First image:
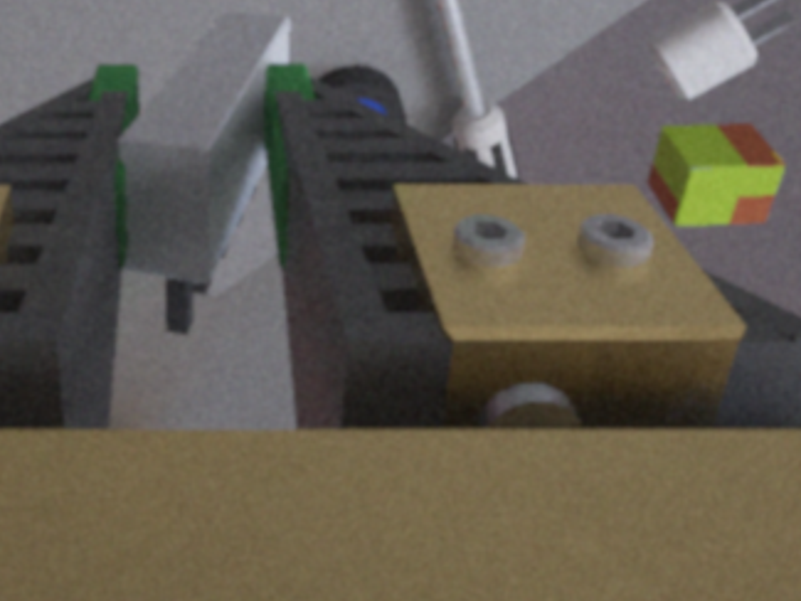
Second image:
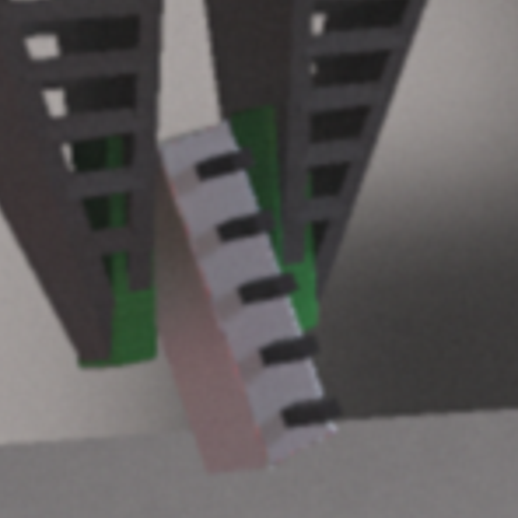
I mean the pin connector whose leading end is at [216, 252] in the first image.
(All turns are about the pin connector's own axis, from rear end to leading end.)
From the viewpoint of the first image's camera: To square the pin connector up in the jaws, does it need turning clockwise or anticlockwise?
anticlockwise
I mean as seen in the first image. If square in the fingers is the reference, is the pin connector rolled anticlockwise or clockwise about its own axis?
clockwise
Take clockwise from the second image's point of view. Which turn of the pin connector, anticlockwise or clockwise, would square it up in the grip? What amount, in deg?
15° clockwise
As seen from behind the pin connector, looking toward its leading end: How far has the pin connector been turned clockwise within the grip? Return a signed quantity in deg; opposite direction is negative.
15
